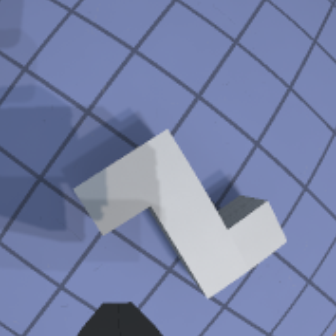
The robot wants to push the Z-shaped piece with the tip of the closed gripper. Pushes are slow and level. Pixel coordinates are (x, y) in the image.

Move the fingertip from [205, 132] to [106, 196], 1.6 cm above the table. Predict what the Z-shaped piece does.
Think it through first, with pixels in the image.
In the image, it goes mostly left.
The center of mass is at [181, 213].
The push's line passes above the center of mass.
Pushing left, above the center of mass, turns it counterclockwise.
Answer: It slides, and turns counterclockwise by about 50° (seen from above).
